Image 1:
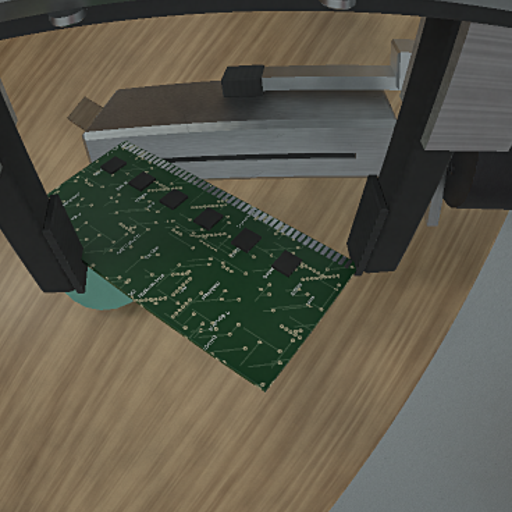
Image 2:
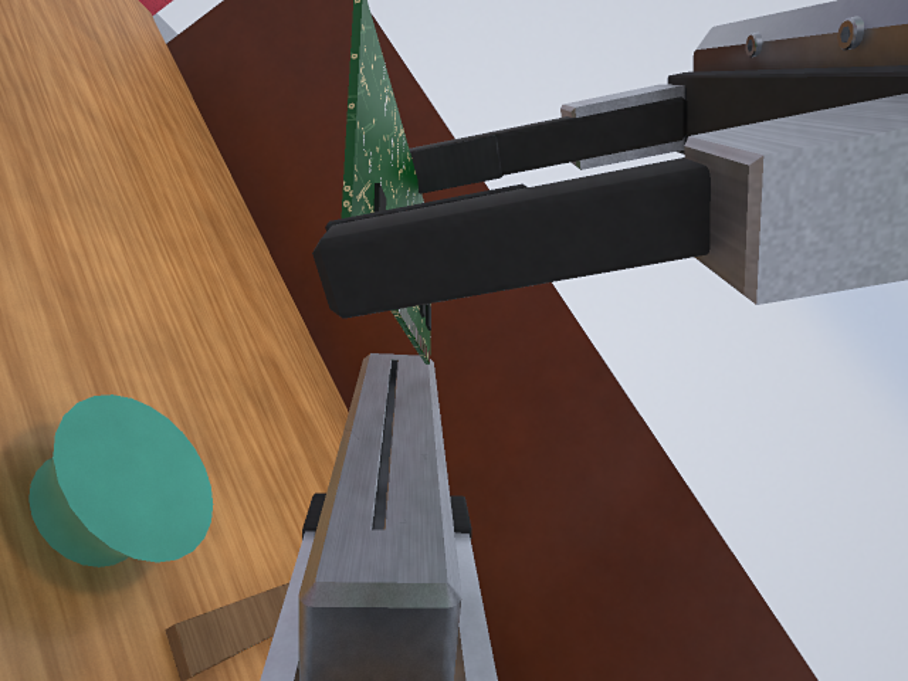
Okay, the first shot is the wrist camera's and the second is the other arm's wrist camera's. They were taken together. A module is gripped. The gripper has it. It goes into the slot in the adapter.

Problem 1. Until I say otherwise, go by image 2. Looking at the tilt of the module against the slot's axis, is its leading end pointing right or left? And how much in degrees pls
right, 1°

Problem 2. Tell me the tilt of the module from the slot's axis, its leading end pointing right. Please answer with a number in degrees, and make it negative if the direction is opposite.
1

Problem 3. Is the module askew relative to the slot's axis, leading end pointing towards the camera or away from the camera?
towards

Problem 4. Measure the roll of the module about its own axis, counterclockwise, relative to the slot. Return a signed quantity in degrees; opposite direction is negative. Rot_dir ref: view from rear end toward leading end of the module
-10

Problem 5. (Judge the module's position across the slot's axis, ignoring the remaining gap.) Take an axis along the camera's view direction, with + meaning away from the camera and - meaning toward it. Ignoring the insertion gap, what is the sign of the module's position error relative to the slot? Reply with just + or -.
-

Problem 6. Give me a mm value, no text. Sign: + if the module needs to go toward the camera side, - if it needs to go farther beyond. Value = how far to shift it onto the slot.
-4

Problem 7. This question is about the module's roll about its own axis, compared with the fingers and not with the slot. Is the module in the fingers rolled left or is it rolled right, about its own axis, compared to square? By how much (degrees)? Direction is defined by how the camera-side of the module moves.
left, 4°
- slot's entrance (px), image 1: (225, 158)
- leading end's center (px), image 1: (228, 194)
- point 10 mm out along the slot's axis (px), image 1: (222, 172)
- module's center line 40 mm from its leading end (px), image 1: (141, 271)
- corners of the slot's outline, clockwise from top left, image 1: (110, 162), (350, 153), (350, 158), (111, 166)
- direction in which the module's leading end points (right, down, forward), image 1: [0.61, -0.59, 0.52]
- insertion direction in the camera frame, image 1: [0.12, -0.67, 0.74]
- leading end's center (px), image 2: (400, 322)
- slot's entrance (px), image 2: (388, 416)
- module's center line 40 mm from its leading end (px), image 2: (404, 173)
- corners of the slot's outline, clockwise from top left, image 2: (391, 361), (397, 361), (384, 522), (372, 522)
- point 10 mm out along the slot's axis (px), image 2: (390, 380)
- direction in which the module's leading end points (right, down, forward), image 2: [0.00, 0.97, -0.26]
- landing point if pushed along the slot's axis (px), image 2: (395, 424)
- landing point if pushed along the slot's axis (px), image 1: (236, 153)

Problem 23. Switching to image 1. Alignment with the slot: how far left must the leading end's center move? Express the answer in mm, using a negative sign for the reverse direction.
4
